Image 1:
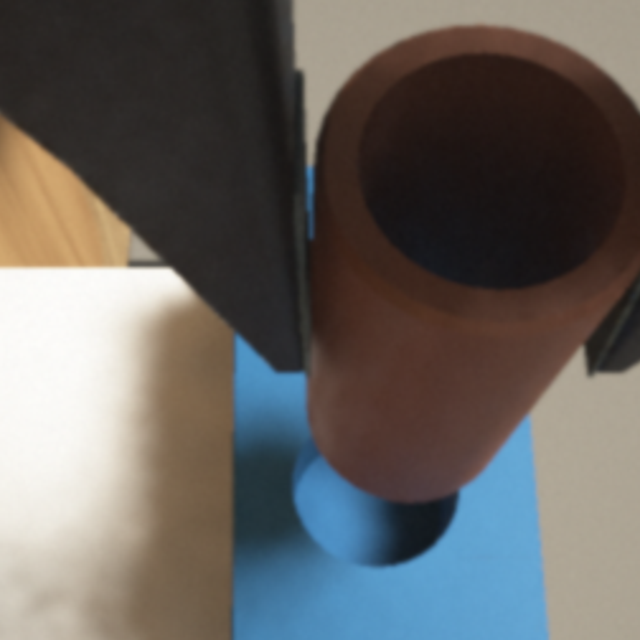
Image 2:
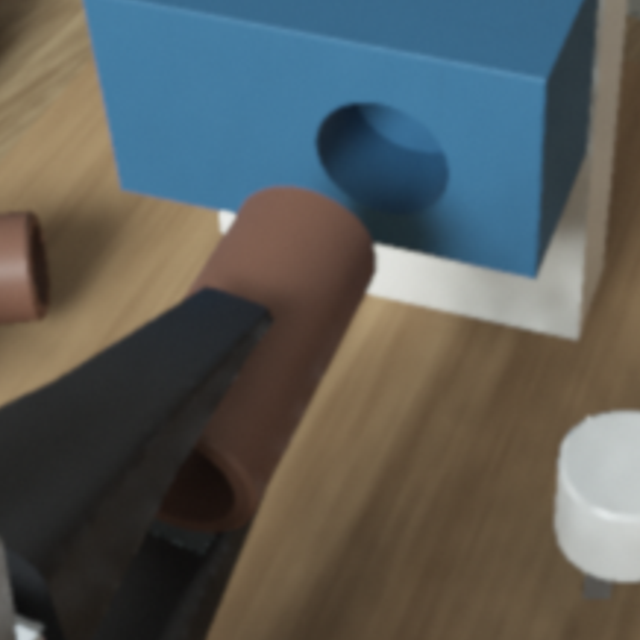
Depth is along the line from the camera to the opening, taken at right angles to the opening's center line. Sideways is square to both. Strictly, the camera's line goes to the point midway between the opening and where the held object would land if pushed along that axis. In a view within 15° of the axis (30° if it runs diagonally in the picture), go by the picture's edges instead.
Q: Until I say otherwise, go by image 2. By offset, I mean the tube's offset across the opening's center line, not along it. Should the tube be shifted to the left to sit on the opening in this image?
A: No
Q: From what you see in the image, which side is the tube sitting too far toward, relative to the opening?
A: The left
